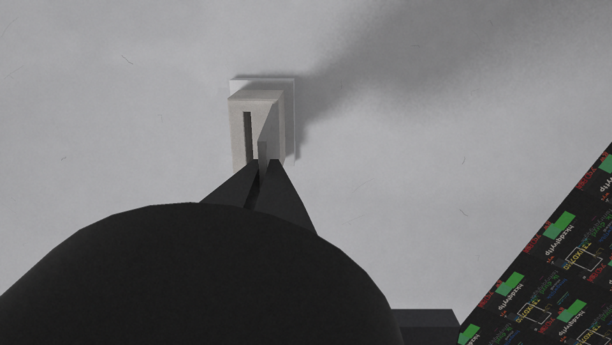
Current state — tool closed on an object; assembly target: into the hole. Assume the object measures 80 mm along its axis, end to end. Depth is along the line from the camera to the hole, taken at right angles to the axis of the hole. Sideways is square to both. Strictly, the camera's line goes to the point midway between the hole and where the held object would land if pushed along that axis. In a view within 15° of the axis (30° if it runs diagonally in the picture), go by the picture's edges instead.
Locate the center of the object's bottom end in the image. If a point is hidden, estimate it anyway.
(276, 131)

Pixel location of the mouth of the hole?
(248, 139)

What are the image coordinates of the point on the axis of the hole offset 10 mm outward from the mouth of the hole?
(245, 143)

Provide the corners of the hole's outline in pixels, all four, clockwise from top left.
(243, 111), (250, 111), (253, 165), (246, 164)

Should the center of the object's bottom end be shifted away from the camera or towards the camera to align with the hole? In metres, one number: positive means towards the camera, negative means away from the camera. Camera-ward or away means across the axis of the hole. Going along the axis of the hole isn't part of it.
-0.0153

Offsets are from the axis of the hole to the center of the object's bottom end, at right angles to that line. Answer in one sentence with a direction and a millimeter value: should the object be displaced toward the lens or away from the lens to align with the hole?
It should be displaced 15.3 mm away from the lens.

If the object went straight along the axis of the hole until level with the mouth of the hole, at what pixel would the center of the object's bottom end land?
(276, 130)

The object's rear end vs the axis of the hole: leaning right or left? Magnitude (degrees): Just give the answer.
Right, 3 deg

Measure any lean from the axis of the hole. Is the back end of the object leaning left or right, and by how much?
Right, 3°

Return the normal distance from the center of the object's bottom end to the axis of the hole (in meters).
0.0201 m
